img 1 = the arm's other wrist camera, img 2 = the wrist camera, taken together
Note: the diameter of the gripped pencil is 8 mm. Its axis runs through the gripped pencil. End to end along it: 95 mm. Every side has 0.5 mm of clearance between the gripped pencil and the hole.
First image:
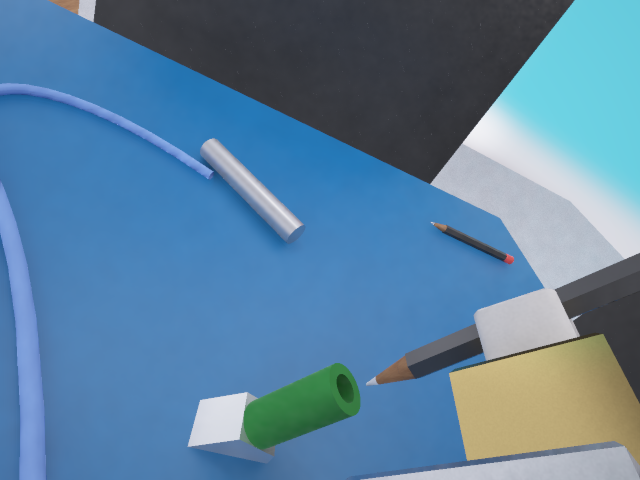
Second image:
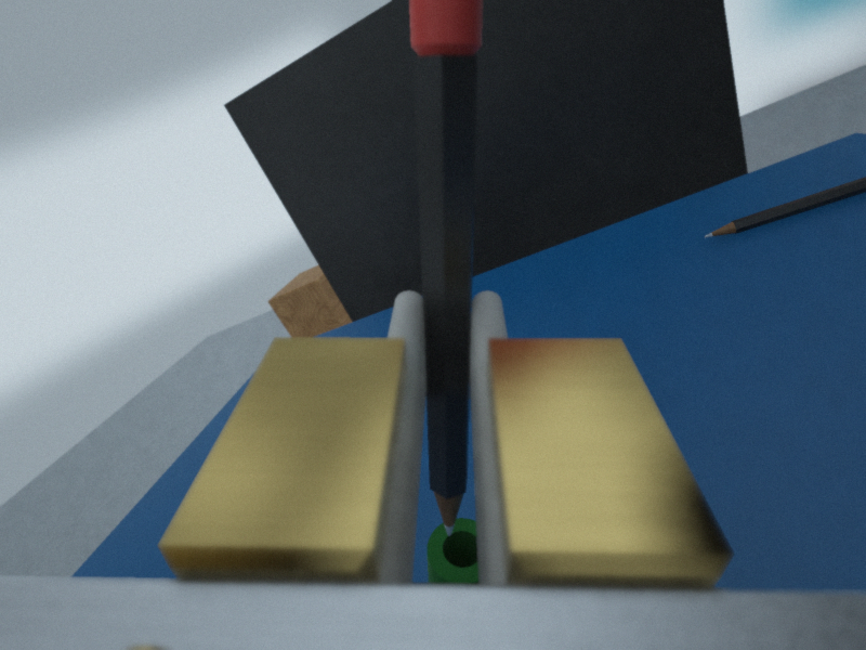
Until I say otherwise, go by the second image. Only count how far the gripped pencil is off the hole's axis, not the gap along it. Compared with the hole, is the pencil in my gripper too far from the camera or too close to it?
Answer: It's too close to the camera.
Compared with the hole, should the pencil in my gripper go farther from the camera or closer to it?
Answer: It should go farther from the camera.
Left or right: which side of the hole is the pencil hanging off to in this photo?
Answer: left
